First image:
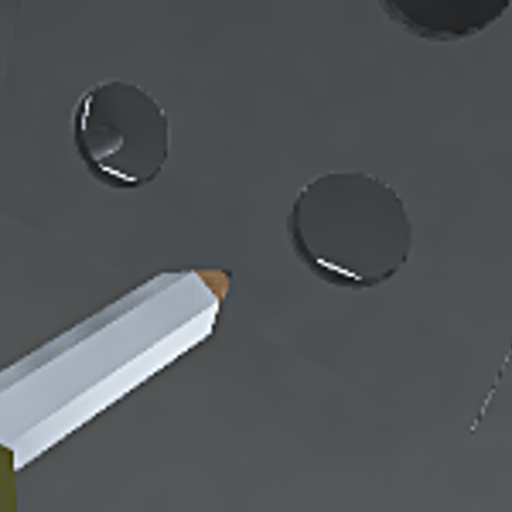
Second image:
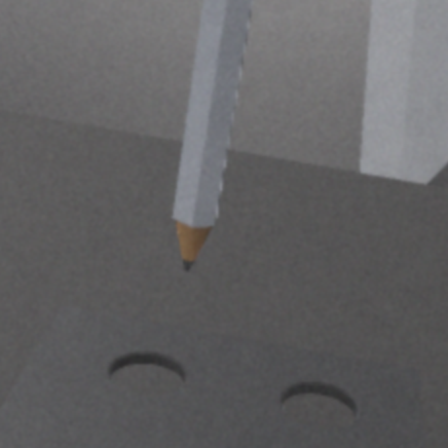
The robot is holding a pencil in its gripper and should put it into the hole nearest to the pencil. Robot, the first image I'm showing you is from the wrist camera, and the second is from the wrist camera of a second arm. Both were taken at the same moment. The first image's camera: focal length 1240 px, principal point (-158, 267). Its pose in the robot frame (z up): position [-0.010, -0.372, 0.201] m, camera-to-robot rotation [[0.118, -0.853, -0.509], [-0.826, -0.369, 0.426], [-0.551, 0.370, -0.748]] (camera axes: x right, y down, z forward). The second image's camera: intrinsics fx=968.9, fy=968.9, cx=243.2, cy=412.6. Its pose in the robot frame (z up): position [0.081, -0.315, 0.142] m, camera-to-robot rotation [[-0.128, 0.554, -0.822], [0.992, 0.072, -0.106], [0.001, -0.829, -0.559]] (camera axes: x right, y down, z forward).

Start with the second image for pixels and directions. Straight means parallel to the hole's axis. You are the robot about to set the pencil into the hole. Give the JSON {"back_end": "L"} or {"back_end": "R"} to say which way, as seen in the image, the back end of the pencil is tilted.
{"back_end": "R"}
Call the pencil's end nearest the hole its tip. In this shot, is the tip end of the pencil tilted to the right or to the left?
It's tilted to the left.
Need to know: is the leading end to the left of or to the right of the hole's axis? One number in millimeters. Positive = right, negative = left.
6
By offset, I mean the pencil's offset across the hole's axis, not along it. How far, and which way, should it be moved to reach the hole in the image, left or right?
6 mm left
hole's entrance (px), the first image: (347, 229)
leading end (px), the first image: (229, 274)
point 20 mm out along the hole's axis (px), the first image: (285, 278)
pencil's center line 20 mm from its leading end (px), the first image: (143, 331)
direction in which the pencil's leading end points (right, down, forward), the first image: [0.69, -0.31, 0.66]
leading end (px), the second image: (186, 270)
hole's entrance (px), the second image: (148, 373)
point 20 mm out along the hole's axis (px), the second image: (155, 284)
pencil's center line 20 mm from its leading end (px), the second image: (202, 168)
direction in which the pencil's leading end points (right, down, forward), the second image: [-0.17, 0.81, 0.56]
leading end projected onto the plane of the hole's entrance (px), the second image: (175, 376)
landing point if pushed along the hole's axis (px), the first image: (307, 217)
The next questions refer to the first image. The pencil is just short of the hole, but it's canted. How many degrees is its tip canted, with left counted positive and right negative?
-3°
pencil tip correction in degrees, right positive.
-3
